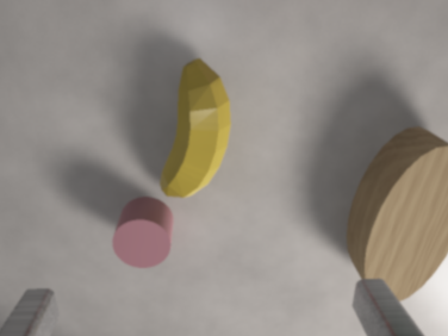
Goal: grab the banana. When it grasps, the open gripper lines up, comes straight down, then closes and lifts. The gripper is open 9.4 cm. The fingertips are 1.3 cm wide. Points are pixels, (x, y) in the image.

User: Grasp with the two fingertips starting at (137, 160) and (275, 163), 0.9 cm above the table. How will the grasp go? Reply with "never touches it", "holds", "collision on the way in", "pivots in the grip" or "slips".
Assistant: holds
